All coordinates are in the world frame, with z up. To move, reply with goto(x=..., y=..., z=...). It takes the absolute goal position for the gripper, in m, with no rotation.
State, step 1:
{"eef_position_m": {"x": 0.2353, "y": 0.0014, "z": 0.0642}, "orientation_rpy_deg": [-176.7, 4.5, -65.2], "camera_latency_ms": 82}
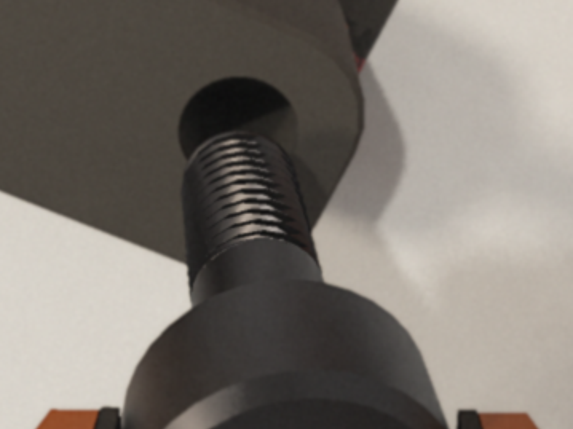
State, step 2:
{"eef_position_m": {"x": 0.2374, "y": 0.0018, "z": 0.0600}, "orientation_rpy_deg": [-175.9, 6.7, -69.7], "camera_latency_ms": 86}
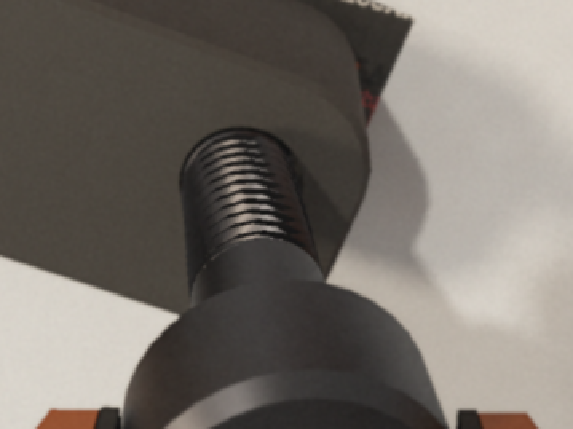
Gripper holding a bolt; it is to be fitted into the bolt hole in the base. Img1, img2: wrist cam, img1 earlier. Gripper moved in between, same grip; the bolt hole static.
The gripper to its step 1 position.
goto(x=0.2353, y=0.0014, z=0.0642)
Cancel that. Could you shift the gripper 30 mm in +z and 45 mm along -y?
goto(x=0.2374, y=-0.0432, z=0.0900)
